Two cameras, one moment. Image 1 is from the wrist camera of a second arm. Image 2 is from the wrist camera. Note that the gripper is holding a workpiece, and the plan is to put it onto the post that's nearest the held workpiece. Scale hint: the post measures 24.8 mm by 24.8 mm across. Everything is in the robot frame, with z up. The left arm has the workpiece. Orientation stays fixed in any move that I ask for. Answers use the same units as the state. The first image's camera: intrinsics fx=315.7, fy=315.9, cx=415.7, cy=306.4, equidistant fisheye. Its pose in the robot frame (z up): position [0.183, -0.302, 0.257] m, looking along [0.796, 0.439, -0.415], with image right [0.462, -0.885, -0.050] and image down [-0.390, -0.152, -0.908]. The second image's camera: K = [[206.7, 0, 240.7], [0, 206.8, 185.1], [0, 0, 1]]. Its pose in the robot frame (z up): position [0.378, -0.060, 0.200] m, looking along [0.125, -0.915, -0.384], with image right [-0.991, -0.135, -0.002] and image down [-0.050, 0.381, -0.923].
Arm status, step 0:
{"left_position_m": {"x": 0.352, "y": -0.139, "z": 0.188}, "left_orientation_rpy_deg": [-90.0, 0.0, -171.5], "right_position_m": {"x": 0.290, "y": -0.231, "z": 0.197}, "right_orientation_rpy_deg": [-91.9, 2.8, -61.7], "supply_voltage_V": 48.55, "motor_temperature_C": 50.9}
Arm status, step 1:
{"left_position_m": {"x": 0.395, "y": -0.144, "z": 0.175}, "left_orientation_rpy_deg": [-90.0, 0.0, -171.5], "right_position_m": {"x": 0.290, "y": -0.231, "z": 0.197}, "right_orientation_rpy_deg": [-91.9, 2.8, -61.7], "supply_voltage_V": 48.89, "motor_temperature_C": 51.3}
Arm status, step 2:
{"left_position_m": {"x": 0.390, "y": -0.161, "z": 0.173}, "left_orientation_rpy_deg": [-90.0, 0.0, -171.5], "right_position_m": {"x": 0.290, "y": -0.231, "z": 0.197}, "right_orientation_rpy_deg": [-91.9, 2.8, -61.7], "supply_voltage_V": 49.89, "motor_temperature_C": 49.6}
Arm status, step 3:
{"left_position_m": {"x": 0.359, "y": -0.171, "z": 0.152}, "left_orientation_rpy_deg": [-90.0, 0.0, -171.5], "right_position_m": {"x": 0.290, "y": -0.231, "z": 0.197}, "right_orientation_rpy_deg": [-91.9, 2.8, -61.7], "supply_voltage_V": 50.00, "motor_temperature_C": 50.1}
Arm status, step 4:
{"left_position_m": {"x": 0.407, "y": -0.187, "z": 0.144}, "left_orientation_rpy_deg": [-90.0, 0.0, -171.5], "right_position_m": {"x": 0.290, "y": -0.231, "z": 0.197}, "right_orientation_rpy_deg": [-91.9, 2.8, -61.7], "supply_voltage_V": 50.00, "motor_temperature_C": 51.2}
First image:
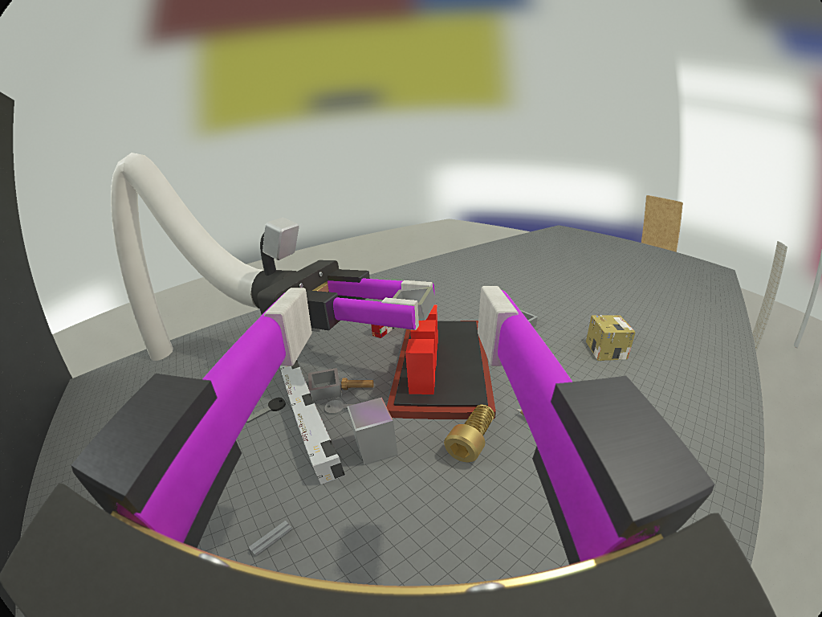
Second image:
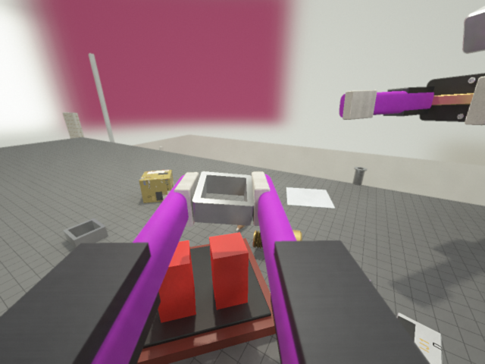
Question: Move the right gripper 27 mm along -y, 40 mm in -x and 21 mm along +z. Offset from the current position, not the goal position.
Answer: {"x": -0.040, "y": -0.027, "z": 0.021}
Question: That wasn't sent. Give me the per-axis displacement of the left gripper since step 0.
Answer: {"x": 0.055, "y": -0.048, "z": -0.044}
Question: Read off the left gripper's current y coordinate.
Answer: -0.187 m
